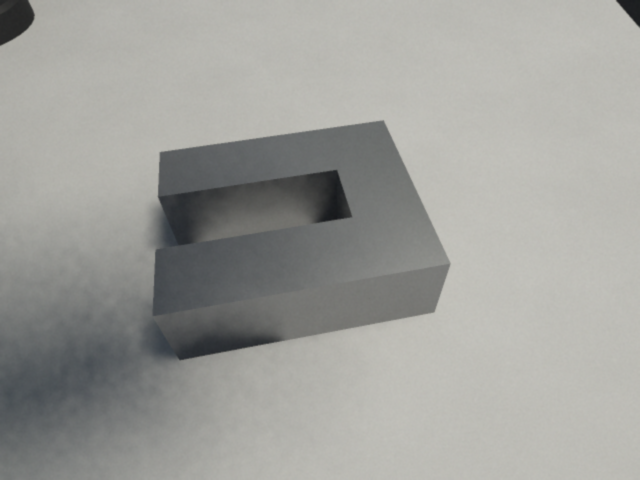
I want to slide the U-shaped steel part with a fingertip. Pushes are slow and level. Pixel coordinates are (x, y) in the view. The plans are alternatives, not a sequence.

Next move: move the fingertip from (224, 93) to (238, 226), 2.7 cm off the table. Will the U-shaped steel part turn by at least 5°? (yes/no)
yes

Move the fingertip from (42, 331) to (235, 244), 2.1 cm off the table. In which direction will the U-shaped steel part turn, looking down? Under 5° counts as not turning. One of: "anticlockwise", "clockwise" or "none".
none

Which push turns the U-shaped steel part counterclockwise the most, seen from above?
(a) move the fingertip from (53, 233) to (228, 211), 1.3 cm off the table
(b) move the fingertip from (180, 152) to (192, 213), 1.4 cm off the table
(b)

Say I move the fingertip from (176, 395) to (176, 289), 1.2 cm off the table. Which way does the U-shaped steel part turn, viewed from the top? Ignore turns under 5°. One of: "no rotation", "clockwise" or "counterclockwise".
clockwise

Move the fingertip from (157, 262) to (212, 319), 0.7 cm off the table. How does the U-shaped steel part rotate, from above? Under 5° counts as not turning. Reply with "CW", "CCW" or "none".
CCW

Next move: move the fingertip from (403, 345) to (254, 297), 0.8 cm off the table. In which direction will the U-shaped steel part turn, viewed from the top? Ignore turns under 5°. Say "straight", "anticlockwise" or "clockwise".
clockwise

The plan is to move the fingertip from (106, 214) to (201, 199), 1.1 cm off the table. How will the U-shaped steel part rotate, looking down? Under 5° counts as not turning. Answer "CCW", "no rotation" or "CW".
CW

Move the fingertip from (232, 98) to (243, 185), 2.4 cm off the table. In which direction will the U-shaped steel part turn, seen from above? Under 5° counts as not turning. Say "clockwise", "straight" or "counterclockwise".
counterclockwise

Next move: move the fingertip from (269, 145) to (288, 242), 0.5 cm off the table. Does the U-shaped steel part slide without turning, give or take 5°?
No.

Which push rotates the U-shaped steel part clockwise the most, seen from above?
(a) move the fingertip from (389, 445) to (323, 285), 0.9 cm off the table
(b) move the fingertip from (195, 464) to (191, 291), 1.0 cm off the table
(b)
